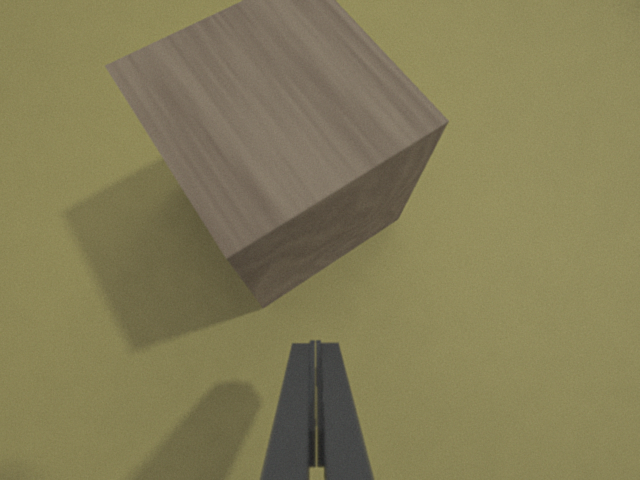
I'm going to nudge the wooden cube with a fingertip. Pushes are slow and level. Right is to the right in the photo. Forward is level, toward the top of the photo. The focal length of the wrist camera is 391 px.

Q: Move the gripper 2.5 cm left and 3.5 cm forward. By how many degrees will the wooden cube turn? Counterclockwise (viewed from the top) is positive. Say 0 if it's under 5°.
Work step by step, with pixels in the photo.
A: The push goes from (315, 355) to (227, 229).
In the photo, it goes mostly up.
The center of mass is at (282, 158). Projected to the push's height, it's at (281, 150).
The push's line passes left of the center of mass.
Pushing up, left of the center of mass, turns it clockwise.
Answer: -22
